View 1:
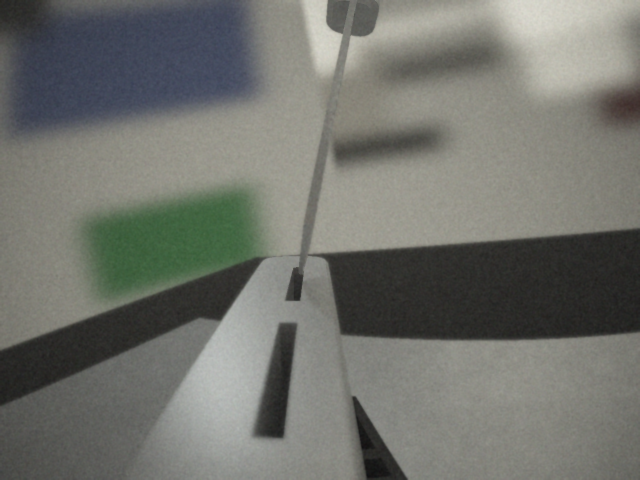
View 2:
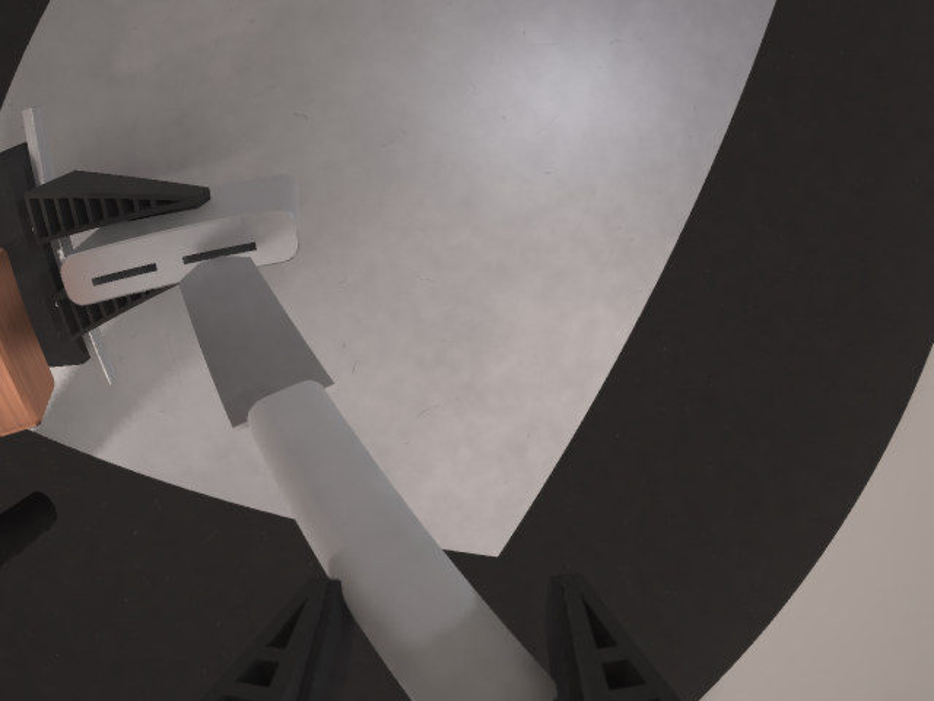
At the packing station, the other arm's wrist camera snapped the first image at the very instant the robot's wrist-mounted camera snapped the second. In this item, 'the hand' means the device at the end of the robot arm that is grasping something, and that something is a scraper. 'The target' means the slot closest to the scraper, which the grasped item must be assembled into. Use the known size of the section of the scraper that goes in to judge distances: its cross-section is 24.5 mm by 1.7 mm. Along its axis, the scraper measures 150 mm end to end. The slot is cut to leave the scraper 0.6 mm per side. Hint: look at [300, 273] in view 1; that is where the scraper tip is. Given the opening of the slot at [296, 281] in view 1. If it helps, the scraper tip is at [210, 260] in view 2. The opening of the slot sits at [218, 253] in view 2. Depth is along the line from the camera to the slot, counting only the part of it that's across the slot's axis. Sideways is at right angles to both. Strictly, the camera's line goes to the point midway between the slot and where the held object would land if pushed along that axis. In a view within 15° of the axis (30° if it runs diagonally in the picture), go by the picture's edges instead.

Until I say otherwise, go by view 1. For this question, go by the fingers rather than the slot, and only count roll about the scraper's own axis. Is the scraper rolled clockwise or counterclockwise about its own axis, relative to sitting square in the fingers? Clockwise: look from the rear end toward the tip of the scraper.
Clockwise
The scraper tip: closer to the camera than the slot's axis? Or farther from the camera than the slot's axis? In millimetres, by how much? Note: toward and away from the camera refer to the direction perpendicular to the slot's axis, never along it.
2.9 mm closer
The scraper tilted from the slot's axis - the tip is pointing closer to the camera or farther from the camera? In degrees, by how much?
18° closer
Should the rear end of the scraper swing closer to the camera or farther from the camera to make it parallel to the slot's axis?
Closer
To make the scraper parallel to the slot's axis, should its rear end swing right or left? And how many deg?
12° left
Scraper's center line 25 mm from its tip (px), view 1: [321, 162]
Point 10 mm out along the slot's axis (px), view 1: [295, 235]
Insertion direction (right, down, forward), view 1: [0.01, 0.99, 0.16]
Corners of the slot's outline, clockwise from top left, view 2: [181, 256], [255, 241], [256, 250], [183, 264]
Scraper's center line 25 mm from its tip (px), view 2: [227, 298]
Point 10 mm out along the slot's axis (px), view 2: [214, 263]
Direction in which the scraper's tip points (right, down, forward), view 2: [-0.60, -0.57, 0.56]
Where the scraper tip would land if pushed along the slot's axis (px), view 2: [211, 258]
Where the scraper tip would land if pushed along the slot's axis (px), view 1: [300, 285]
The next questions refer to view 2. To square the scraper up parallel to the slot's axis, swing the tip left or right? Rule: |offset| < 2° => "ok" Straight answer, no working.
Right
